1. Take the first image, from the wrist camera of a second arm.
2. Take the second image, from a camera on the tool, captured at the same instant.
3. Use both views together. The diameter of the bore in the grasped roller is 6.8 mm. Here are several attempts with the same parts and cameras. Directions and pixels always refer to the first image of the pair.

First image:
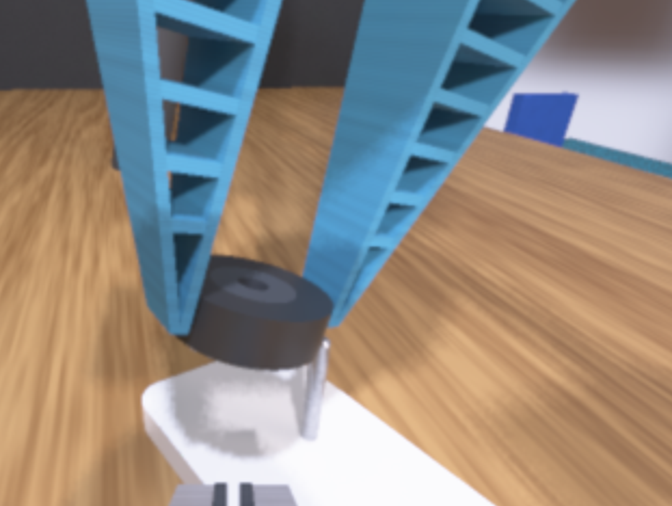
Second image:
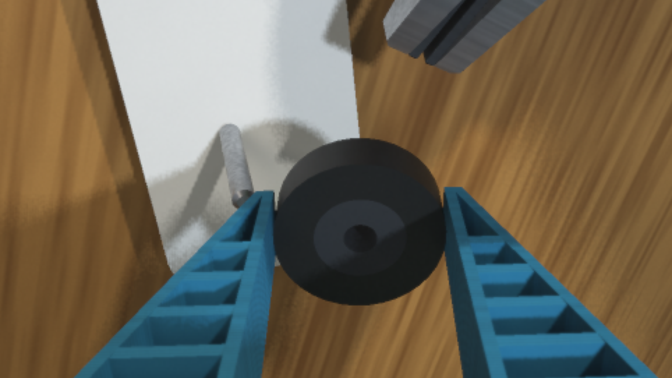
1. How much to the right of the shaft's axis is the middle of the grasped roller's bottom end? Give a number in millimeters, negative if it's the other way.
-19
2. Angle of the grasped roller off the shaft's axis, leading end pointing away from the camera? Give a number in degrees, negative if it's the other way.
-8
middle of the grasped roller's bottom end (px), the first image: [241, 330]
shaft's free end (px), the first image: [321, 338]
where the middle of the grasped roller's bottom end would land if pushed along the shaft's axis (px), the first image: [240, 364]
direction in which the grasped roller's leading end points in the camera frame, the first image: [-0.22, 0.88, 0.41]
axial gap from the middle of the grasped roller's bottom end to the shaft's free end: 9 mm

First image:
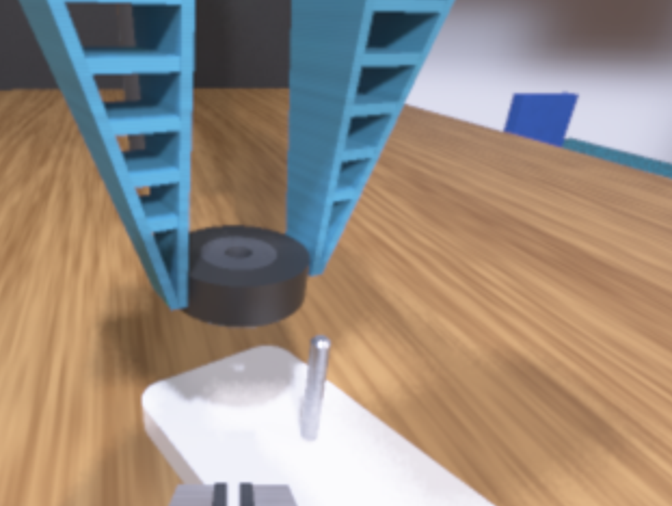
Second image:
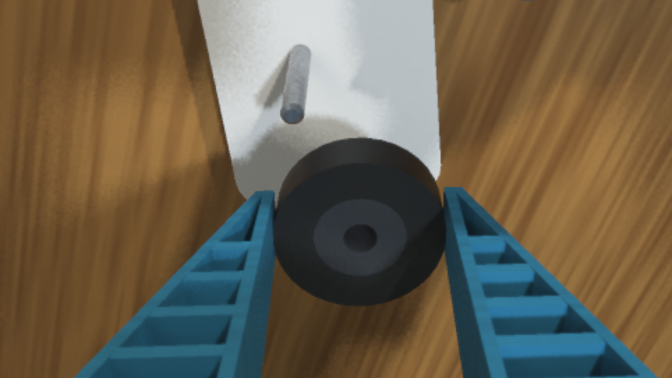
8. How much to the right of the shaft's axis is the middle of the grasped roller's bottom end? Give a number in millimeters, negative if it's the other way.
-22
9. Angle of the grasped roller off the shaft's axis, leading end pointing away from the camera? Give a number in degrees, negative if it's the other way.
2
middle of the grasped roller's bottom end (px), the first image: [236, 292]
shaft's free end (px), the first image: [321, 338]
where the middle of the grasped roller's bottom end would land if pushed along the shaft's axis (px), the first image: [236, 318]
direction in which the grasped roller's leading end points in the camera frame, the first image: [-0.03, 0.83, 0.55]
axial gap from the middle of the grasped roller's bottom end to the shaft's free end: 8 mm

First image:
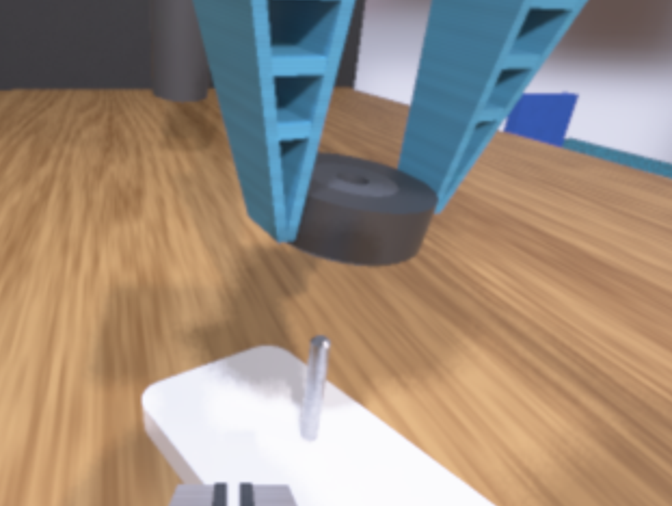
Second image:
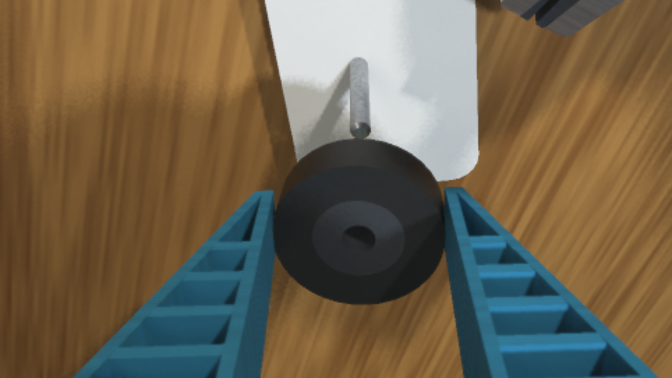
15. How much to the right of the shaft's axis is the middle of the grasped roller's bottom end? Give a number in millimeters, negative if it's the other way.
1
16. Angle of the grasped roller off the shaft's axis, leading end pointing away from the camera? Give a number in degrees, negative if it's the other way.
2
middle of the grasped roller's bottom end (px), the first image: [338, 229]
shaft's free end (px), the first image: [321, 338]
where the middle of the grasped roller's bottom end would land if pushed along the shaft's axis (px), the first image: [324, 341]
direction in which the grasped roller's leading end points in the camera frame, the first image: [-0.14, 0.81, 0.57]
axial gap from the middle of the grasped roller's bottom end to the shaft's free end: 29 mm

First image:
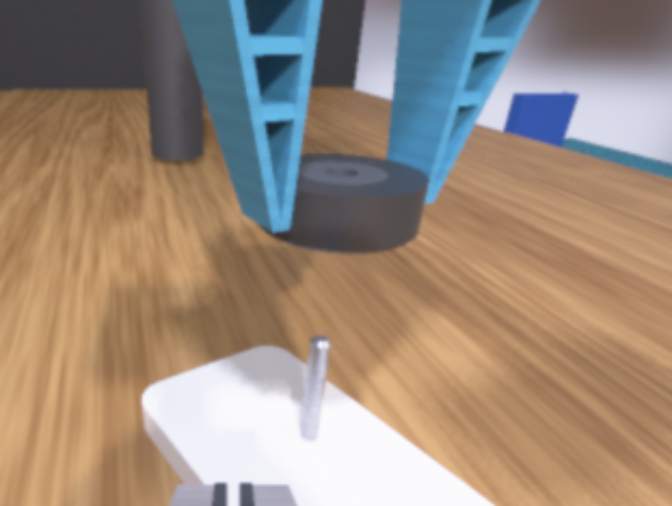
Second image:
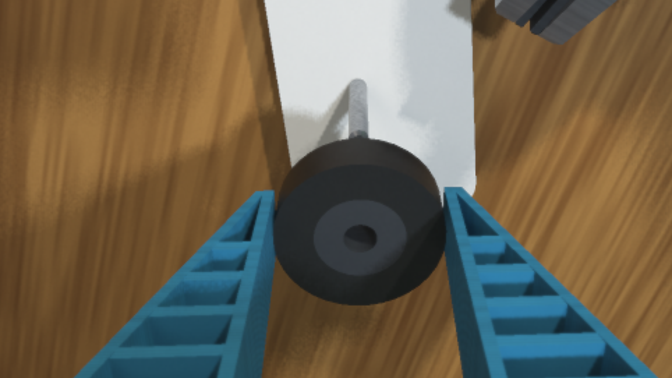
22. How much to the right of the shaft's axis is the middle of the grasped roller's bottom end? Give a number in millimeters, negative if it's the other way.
0
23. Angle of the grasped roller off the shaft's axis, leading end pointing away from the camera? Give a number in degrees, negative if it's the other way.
0
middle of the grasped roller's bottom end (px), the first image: [335, 224]
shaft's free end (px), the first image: [321, 338]
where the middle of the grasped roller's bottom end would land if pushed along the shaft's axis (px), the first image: [321, 338]
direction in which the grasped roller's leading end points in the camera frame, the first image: [-0.02, 0.86, 0.52]
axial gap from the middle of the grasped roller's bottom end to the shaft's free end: 30 mm

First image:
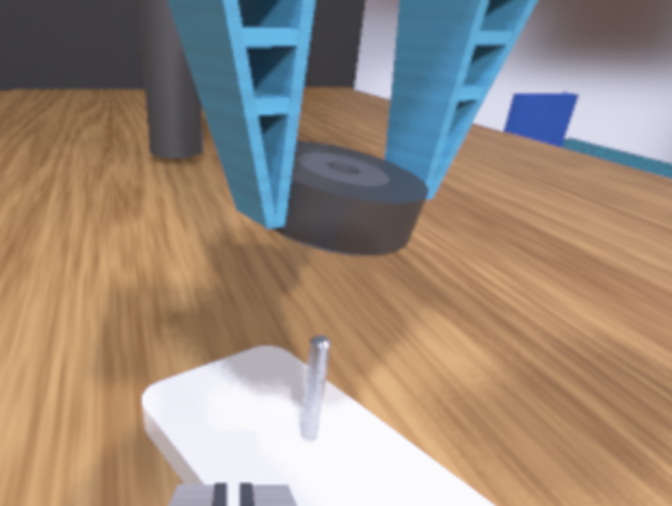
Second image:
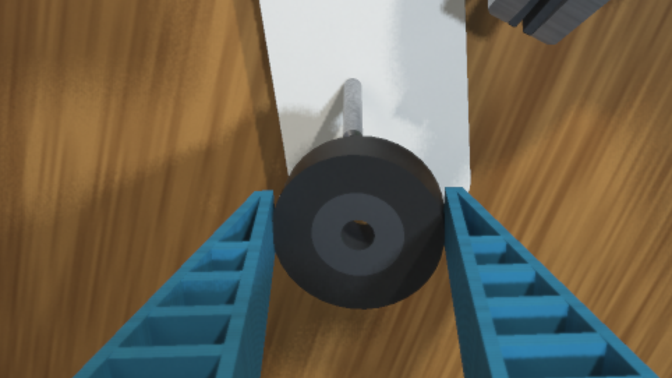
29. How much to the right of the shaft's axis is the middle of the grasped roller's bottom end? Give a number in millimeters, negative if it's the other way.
-2
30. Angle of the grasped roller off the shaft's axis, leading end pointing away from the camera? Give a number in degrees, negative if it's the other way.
2
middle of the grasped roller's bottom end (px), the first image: [328, 219]
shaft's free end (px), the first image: [321, 338]
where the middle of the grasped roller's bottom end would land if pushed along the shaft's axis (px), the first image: [314, 340]
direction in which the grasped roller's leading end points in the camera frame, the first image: [-0.17, 0.81, 0.56]
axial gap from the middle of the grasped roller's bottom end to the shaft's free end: 31 mm

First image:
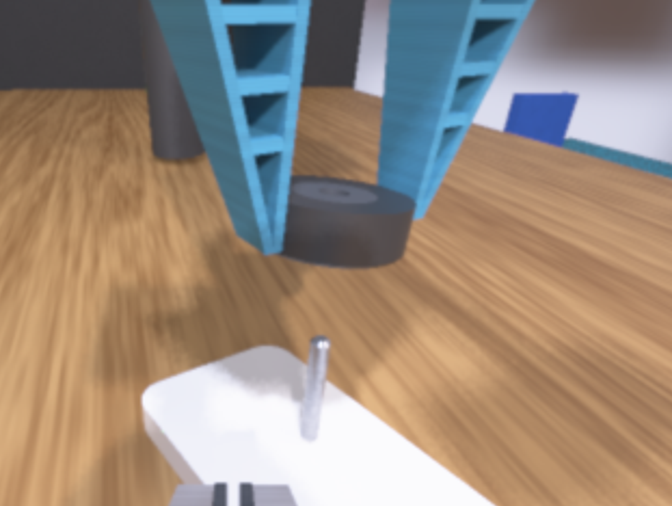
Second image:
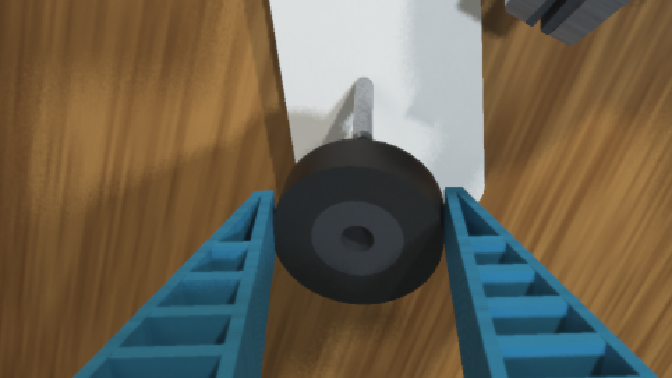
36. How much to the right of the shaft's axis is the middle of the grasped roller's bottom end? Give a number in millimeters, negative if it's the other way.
-2
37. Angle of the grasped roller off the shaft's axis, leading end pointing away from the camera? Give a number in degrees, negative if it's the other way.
-4
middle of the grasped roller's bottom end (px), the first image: [325, 242]
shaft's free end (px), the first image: [321, 338]
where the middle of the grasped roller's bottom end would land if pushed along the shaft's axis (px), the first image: [314, 334]
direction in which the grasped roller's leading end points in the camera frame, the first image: [-0.08, 0.88, 0.46]
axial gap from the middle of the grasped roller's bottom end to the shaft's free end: 25 mm
